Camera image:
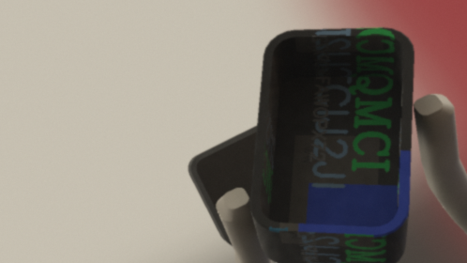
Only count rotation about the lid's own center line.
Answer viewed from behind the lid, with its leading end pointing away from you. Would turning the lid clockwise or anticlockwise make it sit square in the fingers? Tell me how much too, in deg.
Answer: 31° clockwise
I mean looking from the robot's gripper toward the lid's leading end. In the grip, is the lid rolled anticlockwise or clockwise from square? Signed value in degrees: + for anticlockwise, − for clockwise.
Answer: 31
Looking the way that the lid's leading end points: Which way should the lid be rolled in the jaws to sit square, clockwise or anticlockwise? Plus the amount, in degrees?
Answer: 31° clockwise
